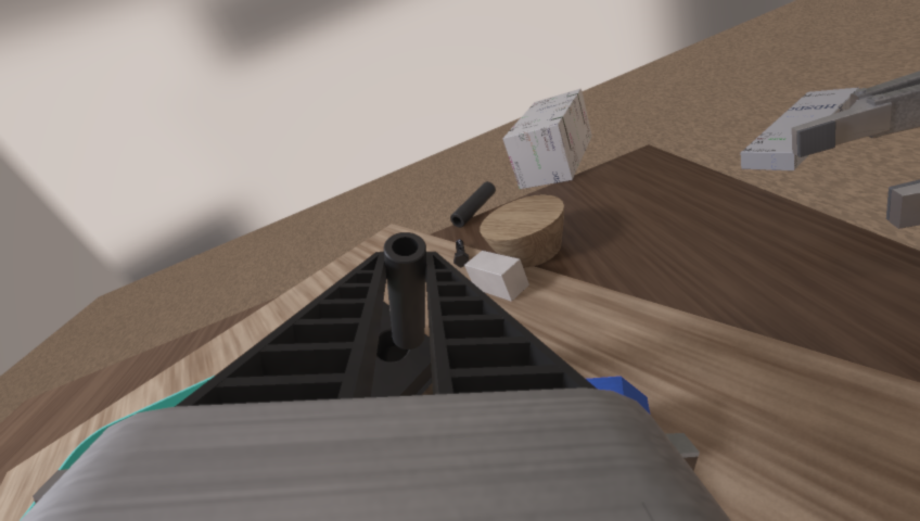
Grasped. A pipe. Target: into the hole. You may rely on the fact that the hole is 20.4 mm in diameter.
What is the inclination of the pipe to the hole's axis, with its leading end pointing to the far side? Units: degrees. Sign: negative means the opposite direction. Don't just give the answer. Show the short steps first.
Leading end at (408, 335)
50 mm back along its center line: (406, 277)
If it were straight, that would be at (406, 281)
The difference has a component of 3.2 px to the far side
At about 1.84 px/mm, that's 3.2 / 1.84 = 1.7 mm
Its tail end leans asin(1.7 / 50) = 2° that way, so its leading end points to the near side
Answer: -2

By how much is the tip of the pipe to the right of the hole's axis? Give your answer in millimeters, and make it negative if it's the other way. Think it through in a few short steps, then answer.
Leading end at (408, 335), hole at (391, 345)
Gap along the axis ≈ 22.9 mm
Pushed straight in, it lands at (409, 353)
Its miss has a component of 16.8 px right
Scale that way ≈ 1.74 px/mm
Offset = 16.8 / 1.74 = 9.7 mm
Answer: 9.7

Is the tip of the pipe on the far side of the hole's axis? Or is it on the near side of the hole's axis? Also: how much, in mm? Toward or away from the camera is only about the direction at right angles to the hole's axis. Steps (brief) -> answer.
Leading end at (408, 335), hole at (391, 345)
Gap along the axis ≈ 22.9 mm
Pushed straight in, it lands at (409, 353)
Its miss has a component of 10.5 px to the near side
Scale that way ≈ 1.57 px/mm
Offset = 10.5 / 1.57 = 6.7 mm
Answer: 6.7 mm to the near side

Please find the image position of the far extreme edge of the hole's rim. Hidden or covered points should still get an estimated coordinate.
(390, 330)

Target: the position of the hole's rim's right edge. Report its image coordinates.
(409, 343)

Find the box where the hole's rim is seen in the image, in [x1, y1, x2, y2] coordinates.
[374, 329, 409, 361]

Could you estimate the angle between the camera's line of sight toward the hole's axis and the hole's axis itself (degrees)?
27

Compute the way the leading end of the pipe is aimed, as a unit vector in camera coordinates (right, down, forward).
[-0.07, 0.65, 0.75]

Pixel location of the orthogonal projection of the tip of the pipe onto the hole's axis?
(389, 326)
